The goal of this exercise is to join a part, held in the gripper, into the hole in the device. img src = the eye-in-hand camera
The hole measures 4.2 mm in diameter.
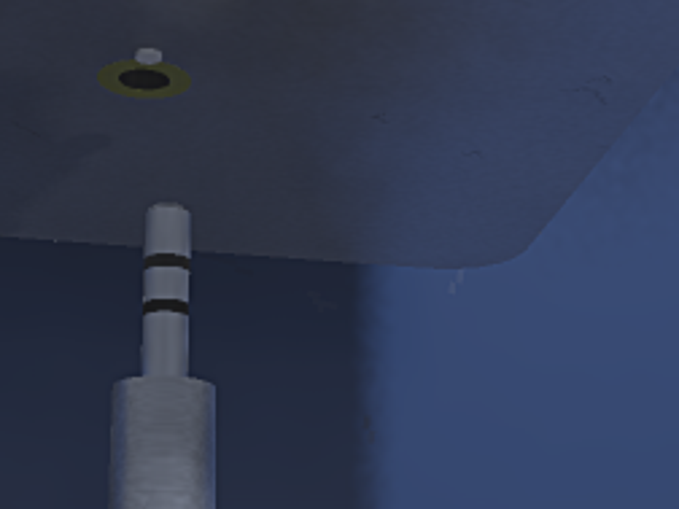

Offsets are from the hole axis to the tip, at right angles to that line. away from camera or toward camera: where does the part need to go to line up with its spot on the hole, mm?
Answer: toward camera, 5.1 mm

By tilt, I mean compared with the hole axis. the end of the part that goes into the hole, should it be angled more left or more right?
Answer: right

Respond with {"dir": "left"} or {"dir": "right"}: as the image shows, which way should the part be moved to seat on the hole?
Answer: {"dir": "left"}

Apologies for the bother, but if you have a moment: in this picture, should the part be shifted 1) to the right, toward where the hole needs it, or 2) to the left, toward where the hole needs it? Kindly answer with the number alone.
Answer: 2
